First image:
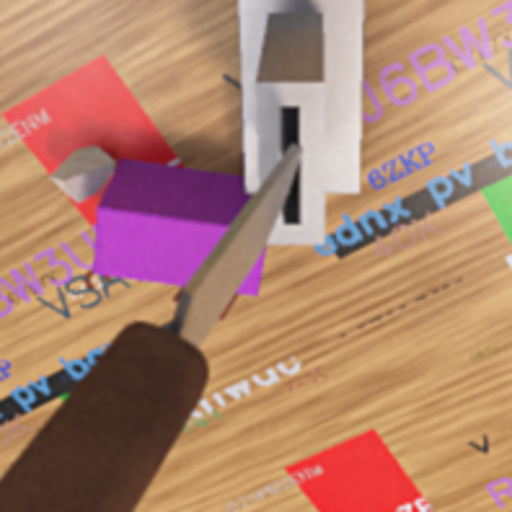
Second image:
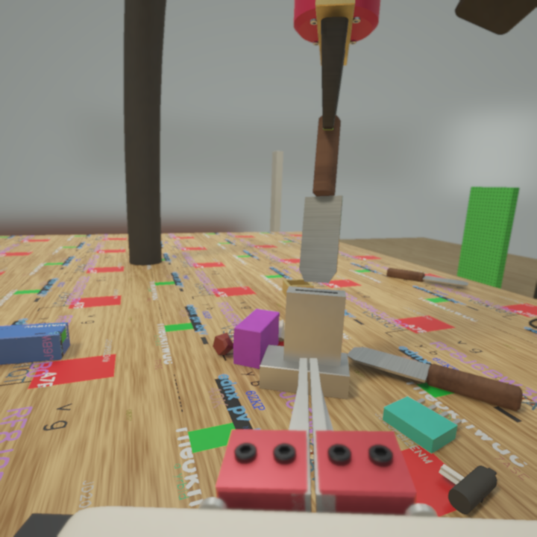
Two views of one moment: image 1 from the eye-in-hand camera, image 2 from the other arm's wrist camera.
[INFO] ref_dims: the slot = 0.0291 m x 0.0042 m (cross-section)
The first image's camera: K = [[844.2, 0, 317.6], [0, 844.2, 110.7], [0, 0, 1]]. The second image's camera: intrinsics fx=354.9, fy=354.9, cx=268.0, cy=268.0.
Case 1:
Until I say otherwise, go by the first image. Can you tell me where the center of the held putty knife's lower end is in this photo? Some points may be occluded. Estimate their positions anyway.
[289, 181]

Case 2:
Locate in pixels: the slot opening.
[291, 167]

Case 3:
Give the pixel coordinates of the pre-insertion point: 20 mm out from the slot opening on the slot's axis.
[288, 213]

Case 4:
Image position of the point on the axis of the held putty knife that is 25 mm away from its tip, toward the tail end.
[247, 241]

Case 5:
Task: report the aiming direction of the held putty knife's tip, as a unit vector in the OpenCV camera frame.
[0.28, -0.37, 0.89]

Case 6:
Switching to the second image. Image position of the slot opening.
[316, 291]

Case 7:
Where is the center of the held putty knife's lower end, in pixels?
[316, 282]

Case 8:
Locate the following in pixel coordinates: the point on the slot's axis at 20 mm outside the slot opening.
[318, 262]

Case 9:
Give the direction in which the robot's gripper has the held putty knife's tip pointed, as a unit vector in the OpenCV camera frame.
[-0.09, 0.99, -0.05]

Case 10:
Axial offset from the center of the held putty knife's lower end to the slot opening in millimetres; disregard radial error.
6.3 mm

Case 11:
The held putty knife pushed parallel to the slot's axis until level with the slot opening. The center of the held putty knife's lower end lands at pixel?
[316, 291]

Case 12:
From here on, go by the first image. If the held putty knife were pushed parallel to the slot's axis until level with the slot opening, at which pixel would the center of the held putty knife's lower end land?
[290, 168]

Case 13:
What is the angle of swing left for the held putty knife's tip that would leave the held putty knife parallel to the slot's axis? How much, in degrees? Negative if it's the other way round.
16.3

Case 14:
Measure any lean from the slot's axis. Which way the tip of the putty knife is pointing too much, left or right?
It points too much to the right.

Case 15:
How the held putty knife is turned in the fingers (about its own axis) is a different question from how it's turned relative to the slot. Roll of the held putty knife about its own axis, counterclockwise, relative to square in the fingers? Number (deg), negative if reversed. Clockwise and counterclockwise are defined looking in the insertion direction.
-18.8

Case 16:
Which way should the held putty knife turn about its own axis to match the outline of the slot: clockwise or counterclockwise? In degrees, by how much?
18.7° counterclockwise

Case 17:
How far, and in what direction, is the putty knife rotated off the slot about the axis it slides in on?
18.7 degrees clockwise

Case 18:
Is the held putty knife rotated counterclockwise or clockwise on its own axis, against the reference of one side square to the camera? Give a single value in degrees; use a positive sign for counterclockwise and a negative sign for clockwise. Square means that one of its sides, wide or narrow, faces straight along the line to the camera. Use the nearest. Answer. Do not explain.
12.5
